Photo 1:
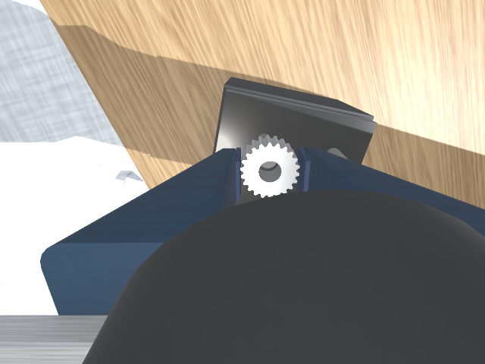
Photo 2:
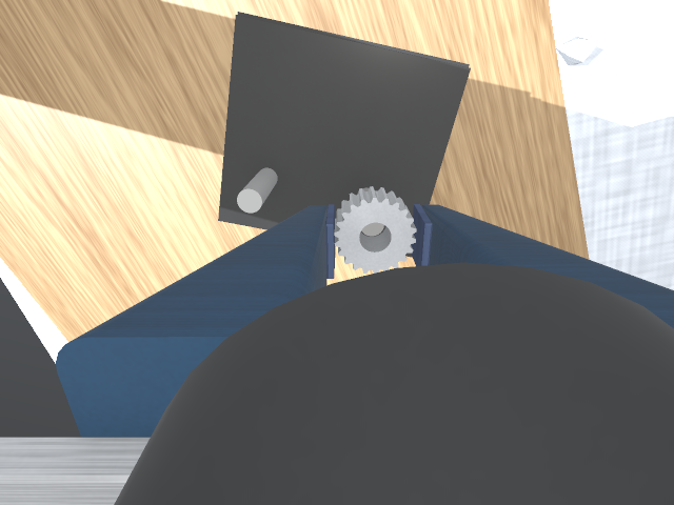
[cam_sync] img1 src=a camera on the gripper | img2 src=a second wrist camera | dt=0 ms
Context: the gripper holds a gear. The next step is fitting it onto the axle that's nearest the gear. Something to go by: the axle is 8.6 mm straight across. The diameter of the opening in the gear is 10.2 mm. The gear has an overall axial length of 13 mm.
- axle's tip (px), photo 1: (268, 160)
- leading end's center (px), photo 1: (268, 161)
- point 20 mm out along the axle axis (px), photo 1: (271, 176)
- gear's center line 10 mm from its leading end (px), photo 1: (269, 169)
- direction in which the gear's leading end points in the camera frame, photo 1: [0.02, -0.39, 0.92]
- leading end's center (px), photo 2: (372, 223)
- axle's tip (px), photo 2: (372, 224)
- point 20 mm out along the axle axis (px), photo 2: (376, 247)
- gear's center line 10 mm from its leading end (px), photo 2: (374, 233)
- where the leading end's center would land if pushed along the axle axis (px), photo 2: (372, 223)
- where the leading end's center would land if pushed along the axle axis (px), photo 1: (268, 161)

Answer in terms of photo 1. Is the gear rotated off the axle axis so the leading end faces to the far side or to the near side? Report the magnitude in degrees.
0°

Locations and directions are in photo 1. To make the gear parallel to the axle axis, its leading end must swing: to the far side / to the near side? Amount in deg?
0°

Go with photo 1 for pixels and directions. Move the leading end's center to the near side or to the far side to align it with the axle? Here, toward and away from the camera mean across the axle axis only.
near side

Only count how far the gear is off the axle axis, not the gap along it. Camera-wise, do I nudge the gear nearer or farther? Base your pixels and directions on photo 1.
nearer
